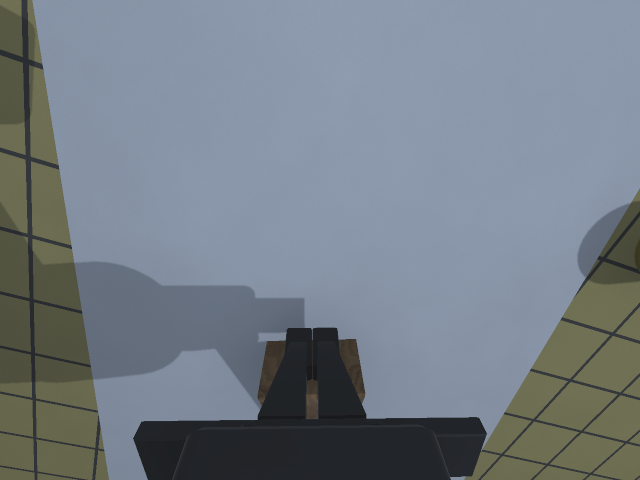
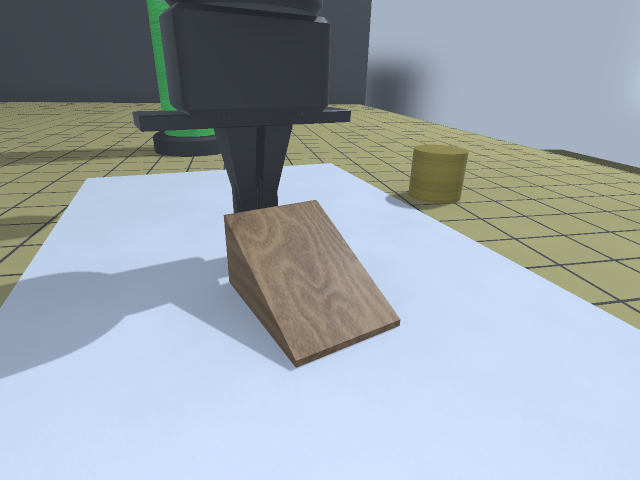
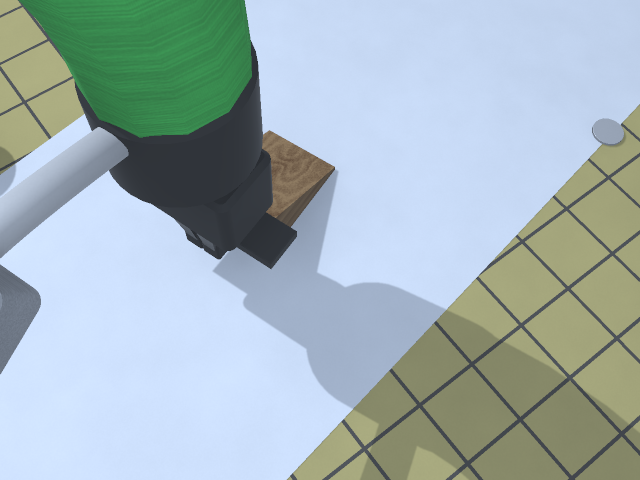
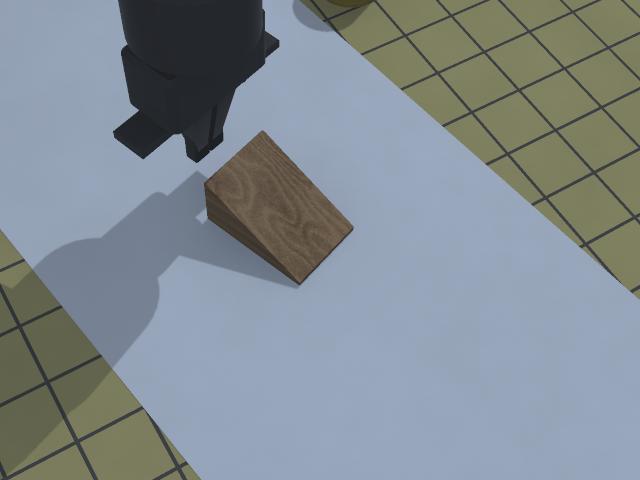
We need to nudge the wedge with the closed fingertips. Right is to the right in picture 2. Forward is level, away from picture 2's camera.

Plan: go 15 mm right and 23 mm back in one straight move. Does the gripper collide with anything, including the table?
Yes
